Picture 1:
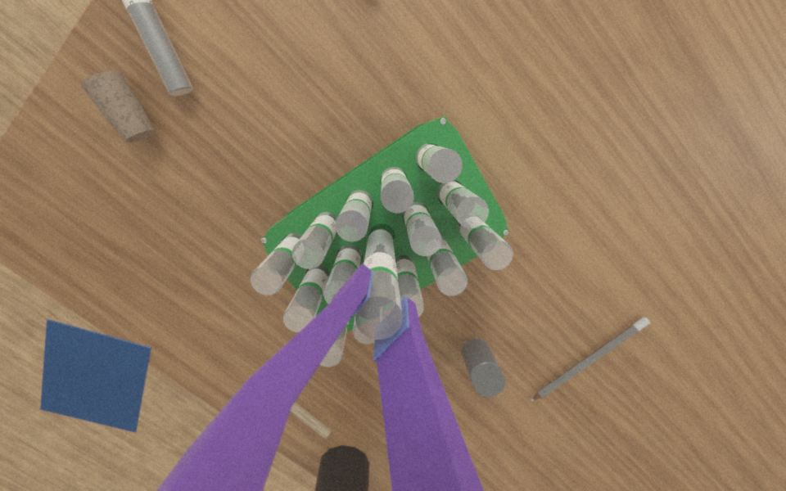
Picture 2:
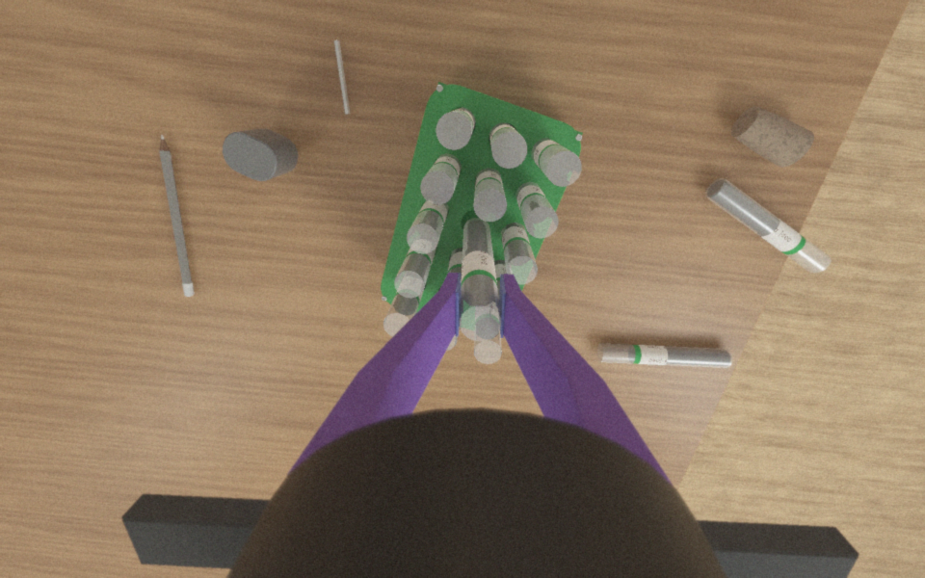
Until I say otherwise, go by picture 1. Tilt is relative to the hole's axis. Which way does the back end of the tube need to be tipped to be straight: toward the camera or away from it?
The back end needs to be tipped away from the camera.
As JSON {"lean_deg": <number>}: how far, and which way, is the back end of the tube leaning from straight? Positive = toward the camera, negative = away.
{"lean_deg": 3}
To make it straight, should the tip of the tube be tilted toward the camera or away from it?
The tip should be tilted 3° toward the camera.
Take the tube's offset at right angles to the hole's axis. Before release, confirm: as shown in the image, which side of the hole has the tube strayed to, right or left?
Left
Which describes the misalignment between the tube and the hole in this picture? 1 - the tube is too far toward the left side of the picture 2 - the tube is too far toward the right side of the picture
1
